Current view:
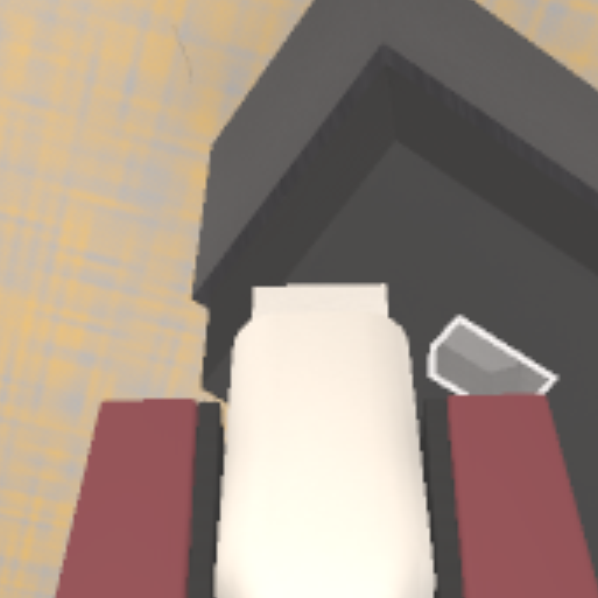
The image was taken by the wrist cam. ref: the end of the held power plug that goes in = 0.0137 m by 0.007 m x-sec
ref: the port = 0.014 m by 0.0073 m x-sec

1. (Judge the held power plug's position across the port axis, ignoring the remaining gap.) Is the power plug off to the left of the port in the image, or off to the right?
It's off to the left.
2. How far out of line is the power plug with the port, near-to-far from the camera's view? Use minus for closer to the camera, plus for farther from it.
-19.8 mm
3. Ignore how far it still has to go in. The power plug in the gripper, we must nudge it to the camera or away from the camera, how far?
Away from the camera, 19.8 mm.
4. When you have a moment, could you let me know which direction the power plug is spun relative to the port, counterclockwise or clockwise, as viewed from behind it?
Counterclockwise
